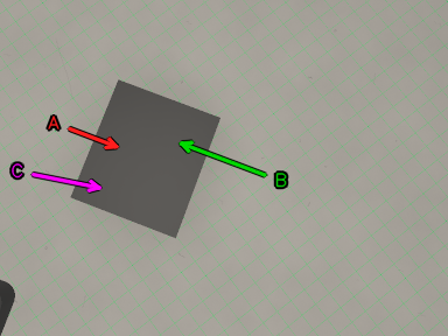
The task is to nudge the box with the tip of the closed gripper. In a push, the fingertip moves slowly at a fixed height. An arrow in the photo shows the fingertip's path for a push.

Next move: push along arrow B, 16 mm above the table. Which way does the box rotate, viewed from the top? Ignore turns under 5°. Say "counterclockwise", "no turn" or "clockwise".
counterclockwise
